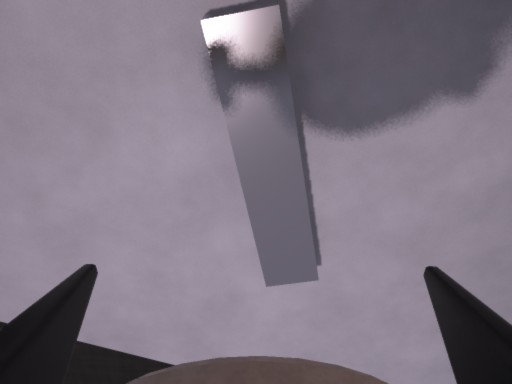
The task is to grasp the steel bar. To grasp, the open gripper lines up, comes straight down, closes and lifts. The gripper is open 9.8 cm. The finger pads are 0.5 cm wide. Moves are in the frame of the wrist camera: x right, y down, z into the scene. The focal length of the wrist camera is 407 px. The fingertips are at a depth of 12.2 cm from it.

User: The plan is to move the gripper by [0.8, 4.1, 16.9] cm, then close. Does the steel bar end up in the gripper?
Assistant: No.

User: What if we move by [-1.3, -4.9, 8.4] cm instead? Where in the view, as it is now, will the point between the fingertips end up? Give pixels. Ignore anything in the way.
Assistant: [231, 140]

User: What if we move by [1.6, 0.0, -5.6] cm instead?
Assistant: [361, 337]
